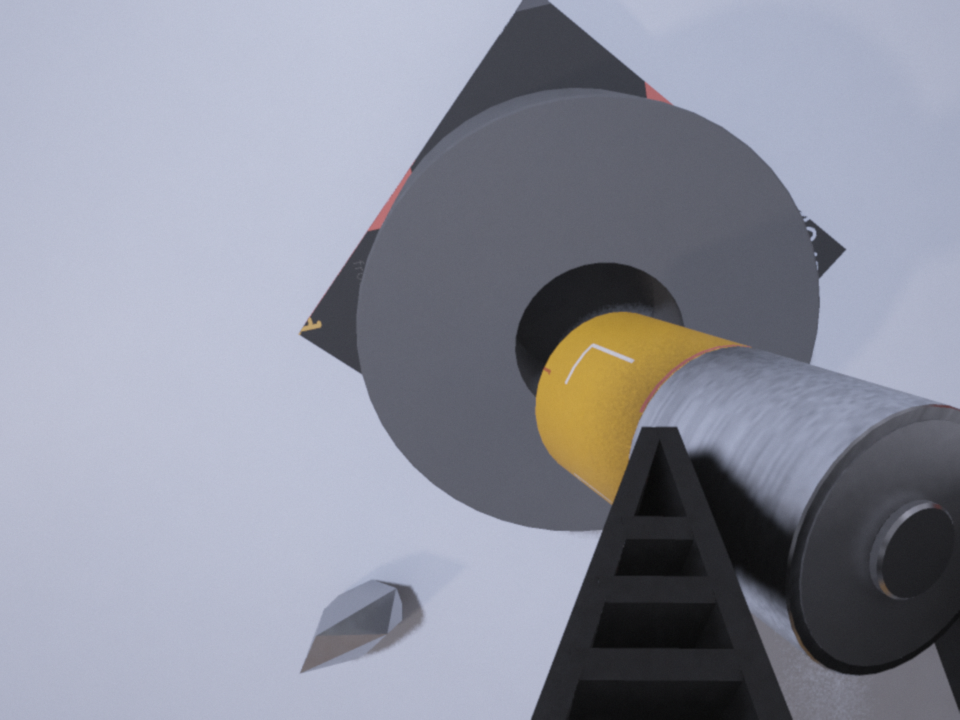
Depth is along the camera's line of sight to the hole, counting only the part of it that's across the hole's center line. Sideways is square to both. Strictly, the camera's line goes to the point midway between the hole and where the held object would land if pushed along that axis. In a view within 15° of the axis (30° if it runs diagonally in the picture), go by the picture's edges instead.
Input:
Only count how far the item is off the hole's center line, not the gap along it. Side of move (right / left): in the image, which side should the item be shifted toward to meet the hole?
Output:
Right

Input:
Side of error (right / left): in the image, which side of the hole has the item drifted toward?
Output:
Left

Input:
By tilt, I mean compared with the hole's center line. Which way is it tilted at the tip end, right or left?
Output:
left

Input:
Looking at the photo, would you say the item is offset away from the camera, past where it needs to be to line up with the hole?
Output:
Yes

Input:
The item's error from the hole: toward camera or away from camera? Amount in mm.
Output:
Away from camera, 2.4 mm.

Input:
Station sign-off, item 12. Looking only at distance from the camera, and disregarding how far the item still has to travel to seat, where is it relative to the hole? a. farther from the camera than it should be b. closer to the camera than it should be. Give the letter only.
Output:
a
